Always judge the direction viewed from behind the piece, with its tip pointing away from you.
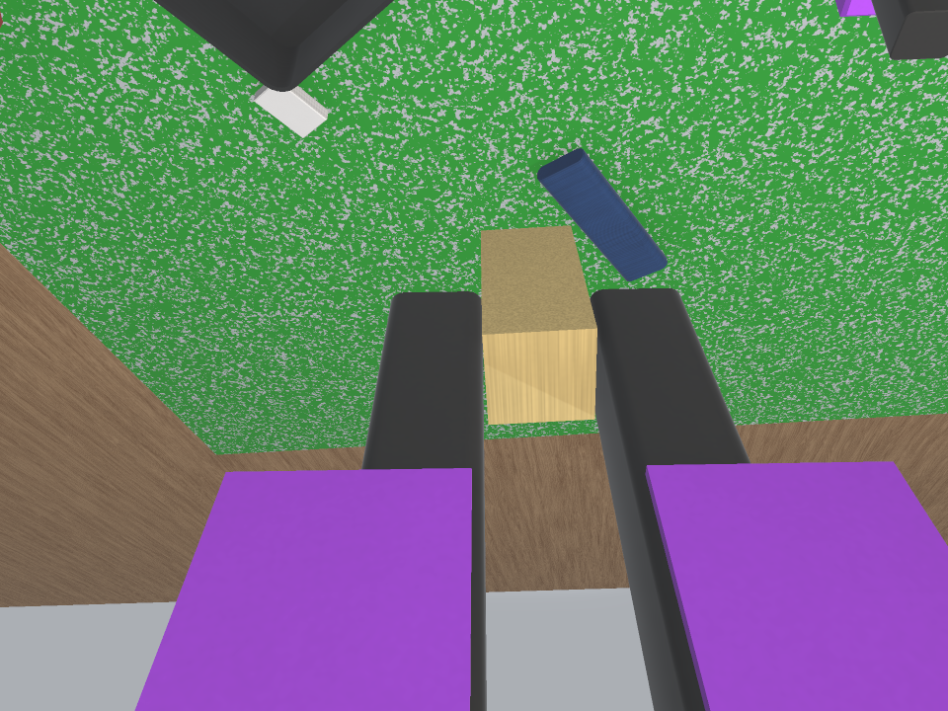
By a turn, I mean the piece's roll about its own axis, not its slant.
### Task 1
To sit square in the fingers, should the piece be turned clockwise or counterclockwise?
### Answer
Clockwise
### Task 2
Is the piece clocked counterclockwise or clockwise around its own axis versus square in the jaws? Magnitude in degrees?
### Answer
2° counterclockwise
